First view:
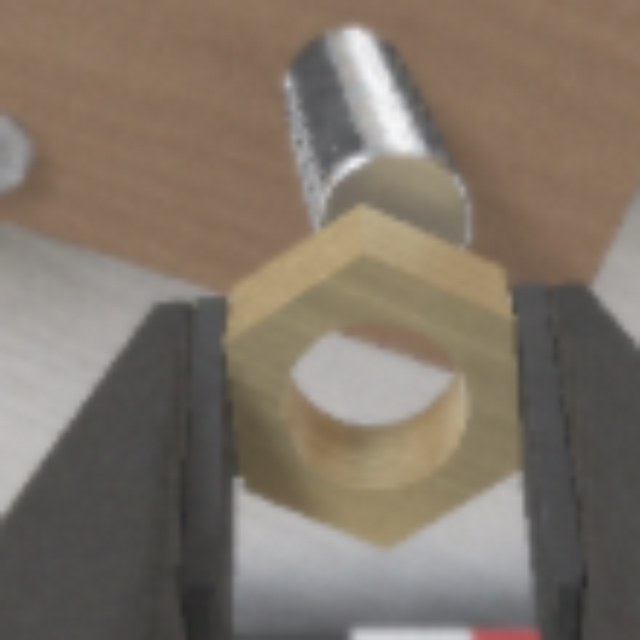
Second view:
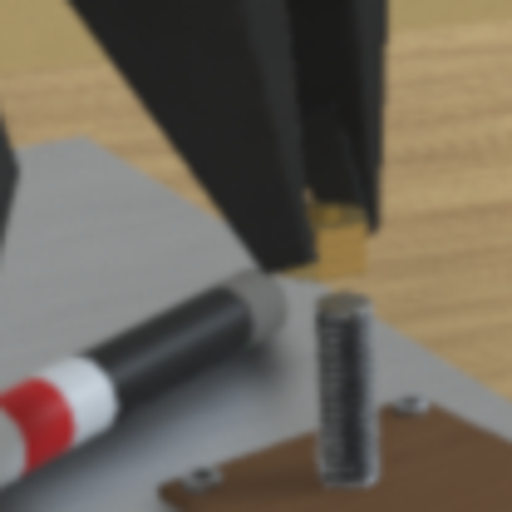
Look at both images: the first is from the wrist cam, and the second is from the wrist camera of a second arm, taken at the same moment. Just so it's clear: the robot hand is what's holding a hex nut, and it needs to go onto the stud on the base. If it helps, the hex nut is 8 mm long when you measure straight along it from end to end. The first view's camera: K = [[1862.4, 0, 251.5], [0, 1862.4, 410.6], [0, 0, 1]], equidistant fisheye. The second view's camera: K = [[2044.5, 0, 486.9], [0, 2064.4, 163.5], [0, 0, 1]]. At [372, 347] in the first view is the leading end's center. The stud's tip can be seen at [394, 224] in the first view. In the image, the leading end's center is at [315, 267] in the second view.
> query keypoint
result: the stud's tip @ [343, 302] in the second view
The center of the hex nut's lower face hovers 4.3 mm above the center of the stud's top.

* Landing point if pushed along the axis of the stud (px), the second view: [316, 292]
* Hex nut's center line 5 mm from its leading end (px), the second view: [315, 237]
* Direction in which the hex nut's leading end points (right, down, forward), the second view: [-0.03, 0.97, 0.22]

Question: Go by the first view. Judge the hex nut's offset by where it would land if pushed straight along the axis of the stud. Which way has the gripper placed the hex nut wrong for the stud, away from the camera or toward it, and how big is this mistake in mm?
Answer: Away from the camera, 5.5 mm.

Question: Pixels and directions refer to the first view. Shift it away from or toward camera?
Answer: Toward
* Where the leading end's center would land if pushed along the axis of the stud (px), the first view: [365, 319]
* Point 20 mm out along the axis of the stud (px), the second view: [339, 182]
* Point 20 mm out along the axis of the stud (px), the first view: [441, 356]
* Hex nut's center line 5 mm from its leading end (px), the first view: [374, 381]

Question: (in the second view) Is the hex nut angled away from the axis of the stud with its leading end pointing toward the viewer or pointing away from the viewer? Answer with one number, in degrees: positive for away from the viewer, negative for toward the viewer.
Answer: -4

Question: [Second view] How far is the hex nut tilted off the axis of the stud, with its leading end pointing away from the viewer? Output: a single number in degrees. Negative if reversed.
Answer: -4
